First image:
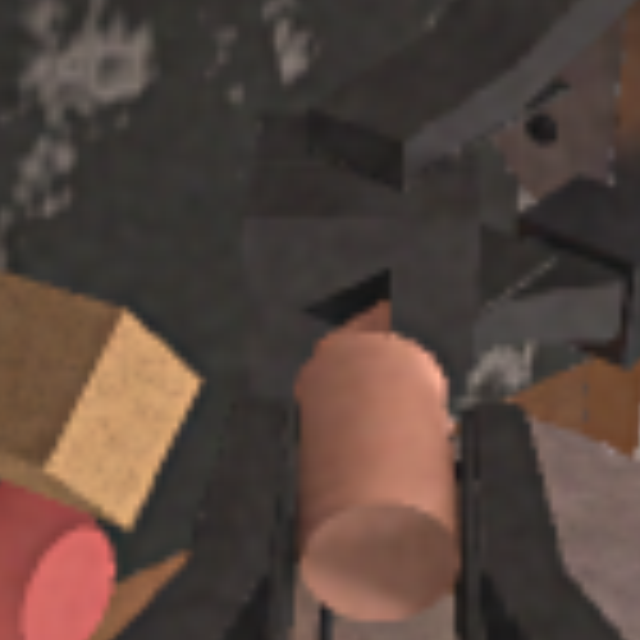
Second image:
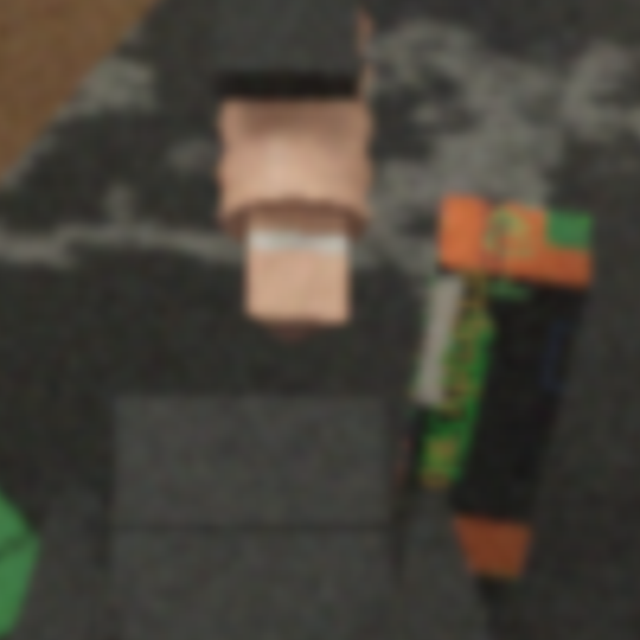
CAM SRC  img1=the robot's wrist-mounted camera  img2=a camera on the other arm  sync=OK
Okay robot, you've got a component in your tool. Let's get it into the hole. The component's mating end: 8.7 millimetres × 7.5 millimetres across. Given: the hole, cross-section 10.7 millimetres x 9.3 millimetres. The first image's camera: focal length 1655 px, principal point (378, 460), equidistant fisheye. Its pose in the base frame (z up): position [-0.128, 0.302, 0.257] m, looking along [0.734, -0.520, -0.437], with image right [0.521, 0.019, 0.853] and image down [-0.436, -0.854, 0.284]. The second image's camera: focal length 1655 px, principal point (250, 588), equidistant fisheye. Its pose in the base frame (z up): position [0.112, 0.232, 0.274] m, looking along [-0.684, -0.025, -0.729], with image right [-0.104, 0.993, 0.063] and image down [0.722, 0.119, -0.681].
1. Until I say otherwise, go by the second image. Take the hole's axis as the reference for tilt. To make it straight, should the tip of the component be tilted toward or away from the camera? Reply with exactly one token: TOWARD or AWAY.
TOWARD
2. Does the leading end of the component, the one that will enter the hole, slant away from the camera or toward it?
away
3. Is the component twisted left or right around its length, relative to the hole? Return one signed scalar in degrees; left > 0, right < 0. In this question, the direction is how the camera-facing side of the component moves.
-6.5
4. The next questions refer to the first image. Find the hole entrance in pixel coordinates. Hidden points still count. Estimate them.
(360, 310)
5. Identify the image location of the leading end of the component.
(366, 338)
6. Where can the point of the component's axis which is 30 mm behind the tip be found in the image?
(379, 539)
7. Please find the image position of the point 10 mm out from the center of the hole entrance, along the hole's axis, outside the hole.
(358, 366)
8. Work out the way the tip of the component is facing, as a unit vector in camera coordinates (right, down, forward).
[-0.04, -0.61, 0.79]
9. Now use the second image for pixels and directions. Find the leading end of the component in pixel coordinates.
(294, 325)
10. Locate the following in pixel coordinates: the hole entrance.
(250, 441)
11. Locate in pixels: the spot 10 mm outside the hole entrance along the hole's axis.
(250, 336)
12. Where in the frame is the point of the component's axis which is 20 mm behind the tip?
(295, 125)
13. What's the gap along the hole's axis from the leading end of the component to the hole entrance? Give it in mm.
11 mm
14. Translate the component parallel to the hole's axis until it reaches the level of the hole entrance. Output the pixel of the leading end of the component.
(295, 439)
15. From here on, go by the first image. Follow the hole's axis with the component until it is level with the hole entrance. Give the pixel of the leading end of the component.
(368, 278)
